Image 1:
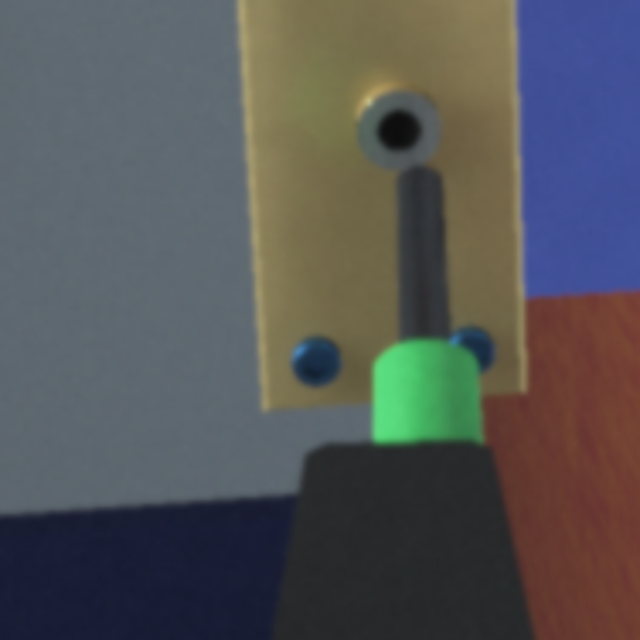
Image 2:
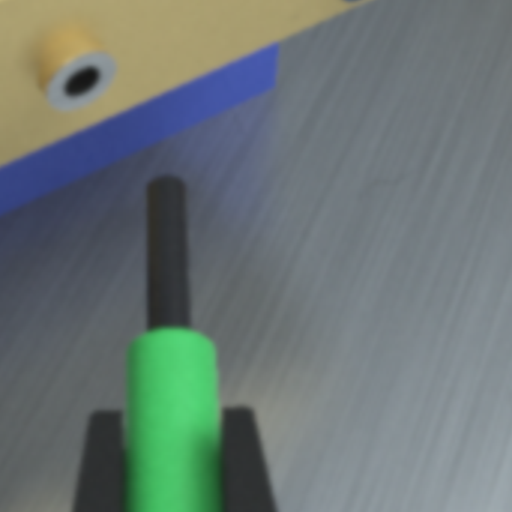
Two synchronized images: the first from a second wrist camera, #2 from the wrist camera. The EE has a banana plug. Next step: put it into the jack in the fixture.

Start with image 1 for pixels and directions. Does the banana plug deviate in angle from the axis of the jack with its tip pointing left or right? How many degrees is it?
6.1° right

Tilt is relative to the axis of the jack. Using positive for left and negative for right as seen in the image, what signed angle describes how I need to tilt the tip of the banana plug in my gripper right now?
6.1°

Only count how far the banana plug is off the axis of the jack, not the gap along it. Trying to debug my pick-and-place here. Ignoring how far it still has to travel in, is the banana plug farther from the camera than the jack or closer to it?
Closer

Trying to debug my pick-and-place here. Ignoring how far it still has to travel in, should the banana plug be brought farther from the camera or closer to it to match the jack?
Farther

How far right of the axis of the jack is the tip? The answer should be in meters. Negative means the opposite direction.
+0.0010

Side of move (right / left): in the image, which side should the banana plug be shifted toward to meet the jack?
Left

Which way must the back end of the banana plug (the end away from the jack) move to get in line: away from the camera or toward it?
Toward it

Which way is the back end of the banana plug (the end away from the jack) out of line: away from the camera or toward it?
Away from the camera
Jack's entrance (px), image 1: (399, 130)
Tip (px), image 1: (418, 175)
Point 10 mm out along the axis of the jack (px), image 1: (405, 172)
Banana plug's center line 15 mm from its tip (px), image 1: (424, 333)
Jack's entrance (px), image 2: (81, 81)
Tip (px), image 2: (166, 184)
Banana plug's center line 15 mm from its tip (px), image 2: (169, 323)
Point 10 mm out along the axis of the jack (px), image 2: (128, 151)
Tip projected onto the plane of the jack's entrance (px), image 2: (96, 80)
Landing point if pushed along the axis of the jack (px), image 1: (407, 113)
